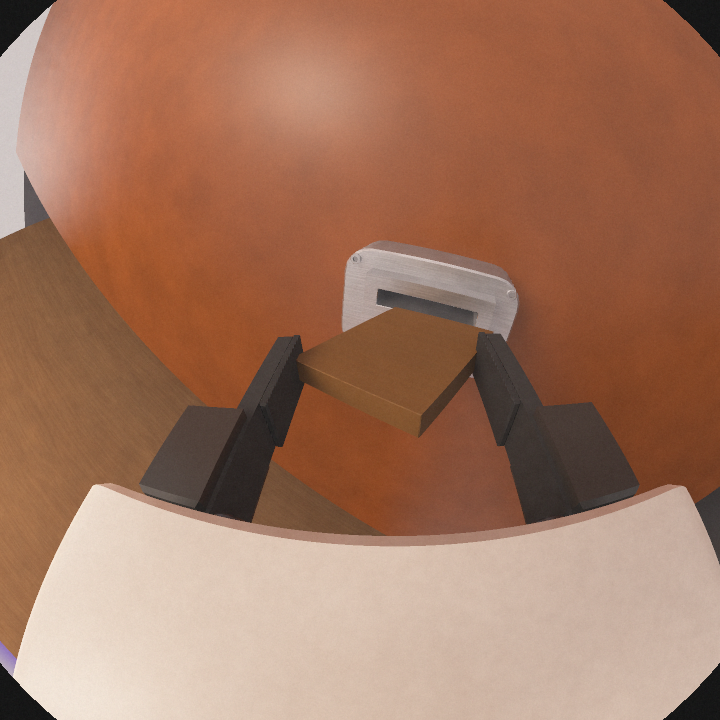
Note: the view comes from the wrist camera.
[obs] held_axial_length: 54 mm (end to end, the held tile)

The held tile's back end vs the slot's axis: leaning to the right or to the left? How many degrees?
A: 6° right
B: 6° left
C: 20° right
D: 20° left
D

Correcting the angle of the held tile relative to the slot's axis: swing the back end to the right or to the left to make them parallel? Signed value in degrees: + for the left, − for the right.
-20

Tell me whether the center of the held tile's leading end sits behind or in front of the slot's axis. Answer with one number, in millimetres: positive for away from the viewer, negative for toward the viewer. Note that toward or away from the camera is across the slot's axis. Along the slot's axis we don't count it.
1.6

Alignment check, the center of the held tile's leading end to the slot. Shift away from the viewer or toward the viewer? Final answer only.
Toward

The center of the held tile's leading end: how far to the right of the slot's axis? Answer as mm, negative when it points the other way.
7.5

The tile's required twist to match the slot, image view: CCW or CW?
CW
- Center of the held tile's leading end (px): [440, 325]
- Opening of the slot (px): [426, 308]
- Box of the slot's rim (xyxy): [376, 288, 478, 328]
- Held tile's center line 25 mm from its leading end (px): [407, 350]
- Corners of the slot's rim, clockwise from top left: [378, 288], [478, 313], [473, 328], [376, 304]
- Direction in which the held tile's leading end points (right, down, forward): [0.63, -0.40, 0.67]
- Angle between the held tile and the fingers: 35°
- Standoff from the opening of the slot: 9.0 mm
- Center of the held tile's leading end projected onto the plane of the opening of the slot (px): [442, 316]
